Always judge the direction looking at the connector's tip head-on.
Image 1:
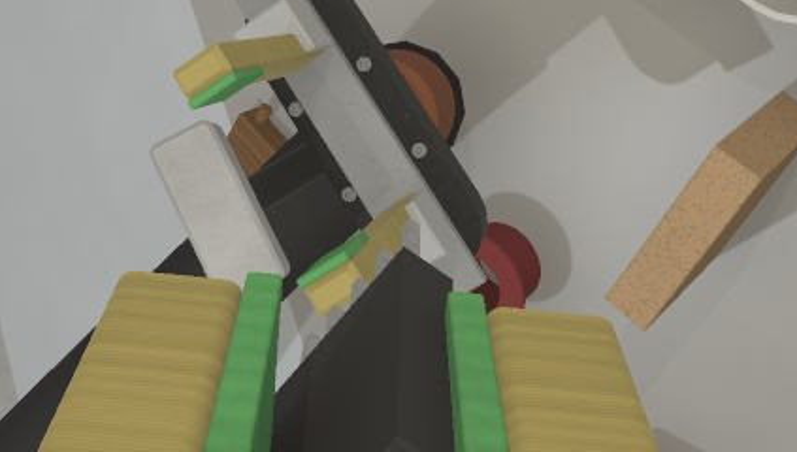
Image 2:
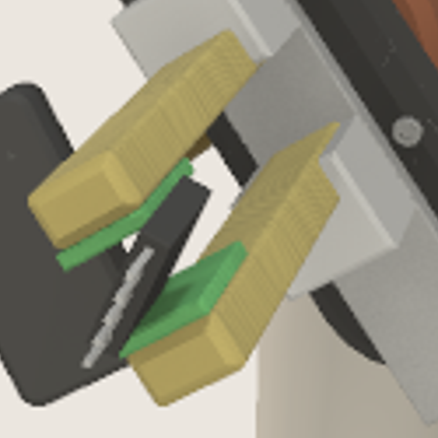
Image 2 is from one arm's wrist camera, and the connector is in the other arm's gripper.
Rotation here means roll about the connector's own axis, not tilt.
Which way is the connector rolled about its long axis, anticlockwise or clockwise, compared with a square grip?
anticlockwise
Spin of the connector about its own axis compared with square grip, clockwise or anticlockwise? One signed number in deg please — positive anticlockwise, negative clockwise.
31
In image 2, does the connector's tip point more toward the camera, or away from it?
toward
